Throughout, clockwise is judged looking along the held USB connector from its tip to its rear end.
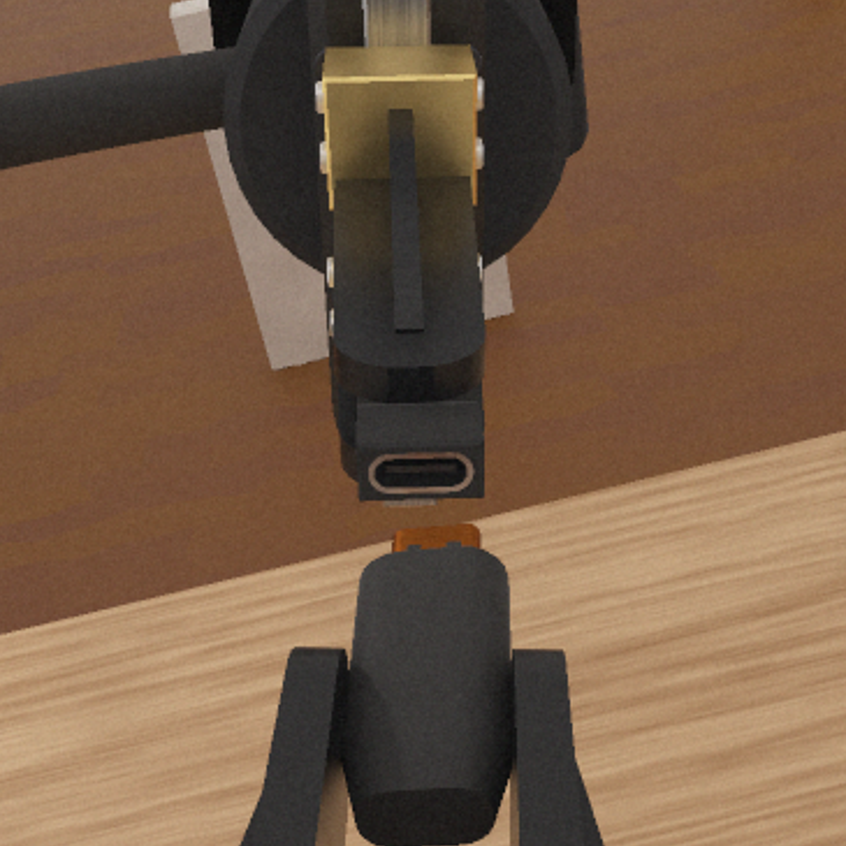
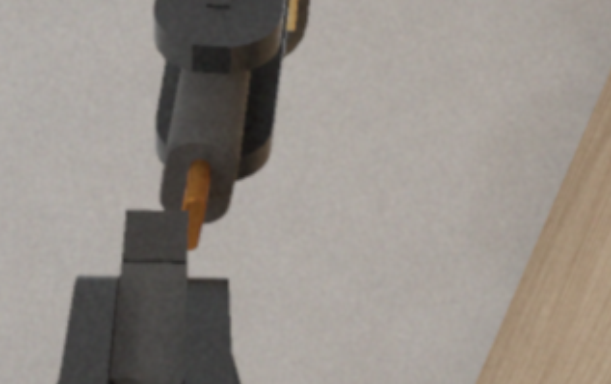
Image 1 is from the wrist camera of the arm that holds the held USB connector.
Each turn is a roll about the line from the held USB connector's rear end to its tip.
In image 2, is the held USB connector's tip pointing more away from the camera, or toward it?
toward
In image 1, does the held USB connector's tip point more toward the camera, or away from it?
away
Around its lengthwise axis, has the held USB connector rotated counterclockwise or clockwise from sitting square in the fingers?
clockwise
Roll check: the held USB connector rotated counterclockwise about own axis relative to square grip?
no
